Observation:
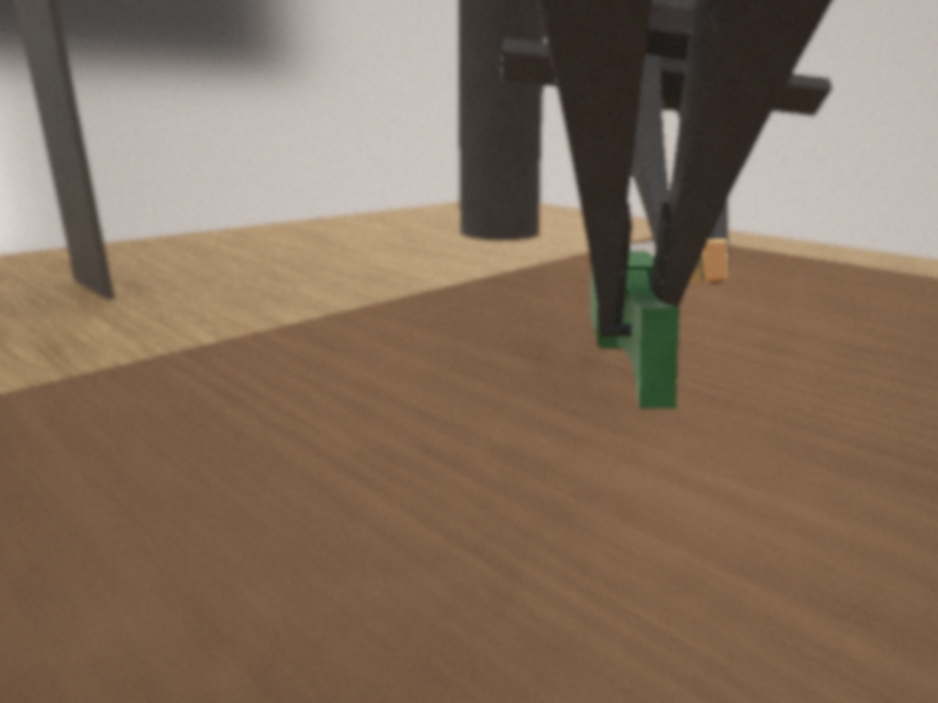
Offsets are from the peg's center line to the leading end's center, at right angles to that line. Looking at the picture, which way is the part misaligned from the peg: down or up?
Down

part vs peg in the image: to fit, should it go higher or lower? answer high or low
high

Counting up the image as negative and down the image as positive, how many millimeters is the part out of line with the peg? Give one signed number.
+5.7 mm

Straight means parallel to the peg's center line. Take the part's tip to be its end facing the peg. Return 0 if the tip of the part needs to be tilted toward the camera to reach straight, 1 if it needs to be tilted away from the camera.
0

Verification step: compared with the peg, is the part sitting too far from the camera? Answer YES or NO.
NO

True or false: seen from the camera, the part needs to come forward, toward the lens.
False

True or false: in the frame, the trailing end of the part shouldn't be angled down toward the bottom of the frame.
True

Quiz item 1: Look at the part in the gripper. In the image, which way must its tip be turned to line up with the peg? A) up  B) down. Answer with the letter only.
B

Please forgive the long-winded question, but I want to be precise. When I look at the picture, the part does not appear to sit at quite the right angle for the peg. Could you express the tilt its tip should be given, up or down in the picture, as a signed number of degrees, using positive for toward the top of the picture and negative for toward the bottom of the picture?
-8°
